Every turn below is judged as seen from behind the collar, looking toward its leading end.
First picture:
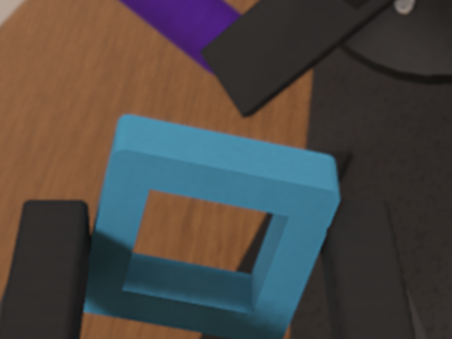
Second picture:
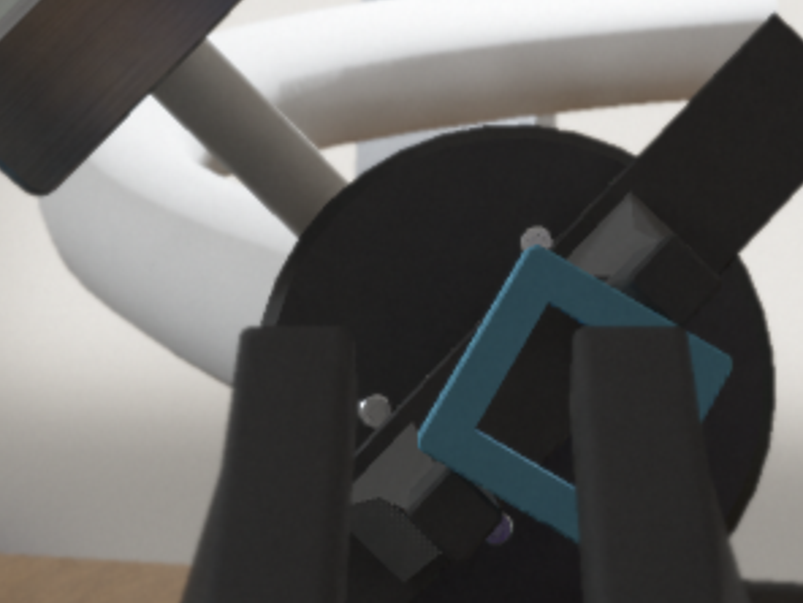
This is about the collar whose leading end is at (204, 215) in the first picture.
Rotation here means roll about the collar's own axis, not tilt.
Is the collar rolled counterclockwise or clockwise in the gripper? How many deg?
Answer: clockwise, 13°

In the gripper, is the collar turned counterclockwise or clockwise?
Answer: clockwise
